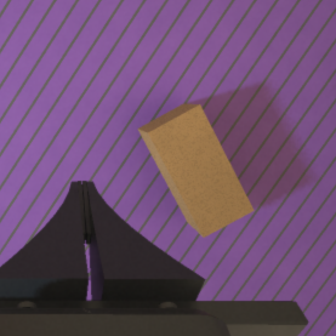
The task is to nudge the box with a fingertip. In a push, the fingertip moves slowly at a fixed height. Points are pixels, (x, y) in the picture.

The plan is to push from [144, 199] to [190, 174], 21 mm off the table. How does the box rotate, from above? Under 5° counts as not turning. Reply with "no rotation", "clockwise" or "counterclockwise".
no rotation
